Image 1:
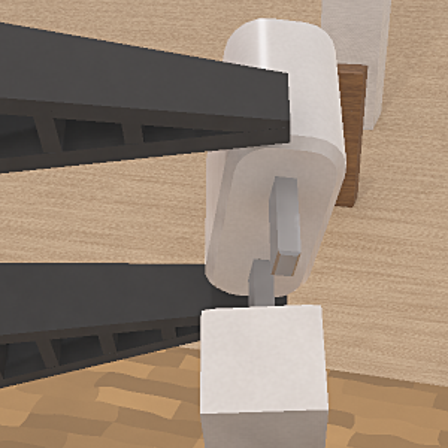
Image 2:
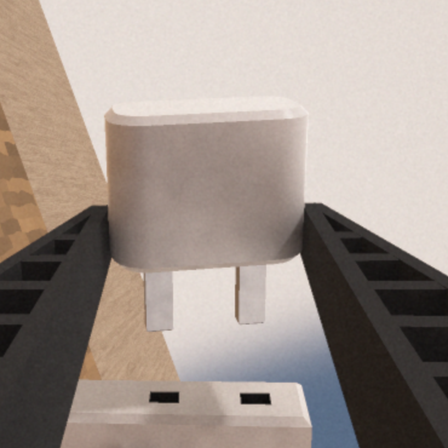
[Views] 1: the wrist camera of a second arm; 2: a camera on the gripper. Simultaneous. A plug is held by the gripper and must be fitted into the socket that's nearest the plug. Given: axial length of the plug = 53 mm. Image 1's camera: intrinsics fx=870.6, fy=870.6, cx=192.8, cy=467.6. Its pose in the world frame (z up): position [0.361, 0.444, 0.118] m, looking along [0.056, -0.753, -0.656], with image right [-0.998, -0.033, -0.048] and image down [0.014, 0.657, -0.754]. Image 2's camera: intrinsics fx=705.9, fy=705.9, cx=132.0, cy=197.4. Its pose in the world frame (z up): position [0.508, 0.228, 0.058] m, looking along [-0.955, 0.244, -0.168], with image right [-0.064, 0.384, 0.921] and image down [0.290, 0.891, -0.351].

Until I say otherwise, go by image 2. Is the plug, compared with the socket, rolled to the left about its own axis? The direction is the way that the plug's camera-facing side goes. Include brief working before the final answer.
Across its tip, its midline runs from (145, 329) to (262, 320)
Matched to the socket, that would run from (145, 323) to (264, 325)
So it's rolled about 12° to the right
Final answer: no

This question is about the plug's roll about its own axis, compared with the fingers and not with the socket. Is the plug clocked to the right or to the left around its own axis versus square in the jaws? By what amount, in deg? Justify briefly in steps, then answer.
Across its tip, its midline runs from (145, 329) to (262, 320)
Square in the fingers, that would run from (145, 323) to (264, 325)
So it's rolled about 12° to the right
Final answer: 12° right

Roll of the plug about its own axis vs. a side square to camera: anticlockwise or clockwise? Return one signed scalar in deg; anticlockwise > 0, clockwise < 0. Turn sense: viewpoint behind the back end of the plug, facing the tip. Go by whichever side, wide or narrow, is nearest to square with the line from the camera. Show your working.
Across its tip, its midline runs from (145, 329) to (262, 320)
Square to the camera, that would run from (145, 323) to (264, 325)
So it's rolled about 12° anticlockwise
Final answer: 12

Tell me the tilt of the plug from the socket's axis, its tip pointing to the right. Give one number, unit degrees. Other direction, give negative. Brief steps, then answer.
Tip at (204, 324)
50 mm back along its center line: (204, 117)
If it were straight, that would be at (201, 117)
The difference has a component of 2.9 px to the right
At about 4.6 px/mm, that's 2.9 / 4.6 = 0.6 mm
Its back end leans asin(0.6 / 50) = 1° that way, so its tip points to the left
Final answer: -1

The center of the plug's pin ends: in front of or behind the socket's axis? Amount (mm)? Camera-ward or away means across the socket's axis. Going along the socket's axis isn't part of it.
2.5 mm behind

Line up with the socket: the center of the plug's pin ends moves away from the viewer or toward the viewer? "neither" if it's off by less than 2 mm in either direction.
toward

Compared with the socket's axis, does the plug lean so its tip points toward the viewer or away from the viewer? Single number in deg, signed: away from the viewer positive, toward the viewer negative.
0

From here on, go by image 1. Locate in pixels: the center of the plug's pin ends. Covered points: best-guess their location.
(273, 305)

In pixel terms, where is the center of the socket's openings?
(262, 386)

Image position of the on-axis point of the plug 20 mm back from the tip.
(270, 224)

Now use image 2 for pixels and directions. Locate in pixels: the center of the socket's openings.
(209, 397)

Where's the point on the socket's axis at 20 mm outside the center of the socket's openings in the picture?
(208, 323)

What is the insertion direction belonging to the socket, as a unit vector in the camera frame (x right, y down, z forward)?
[0.04, 0.96, 0.29]

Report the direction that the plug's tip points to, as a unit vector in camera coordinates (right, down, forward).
[0.03, 0.96, 0.29]

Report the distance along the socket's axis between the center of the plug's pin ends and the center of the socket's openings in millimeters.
18.4 mm

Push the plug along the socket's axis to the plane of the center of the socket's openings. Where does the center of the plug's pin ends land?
(205, 392)

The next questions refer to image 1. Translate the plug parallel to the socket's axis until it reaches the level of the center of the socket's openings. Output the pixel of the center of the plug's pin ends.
(276, 388)

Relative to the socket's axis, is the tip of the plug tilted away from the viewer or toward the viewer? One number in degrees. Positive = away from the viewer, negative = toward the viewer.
1

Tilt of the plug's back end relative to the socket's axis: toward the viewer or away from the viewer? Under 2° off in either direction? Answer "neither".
neither
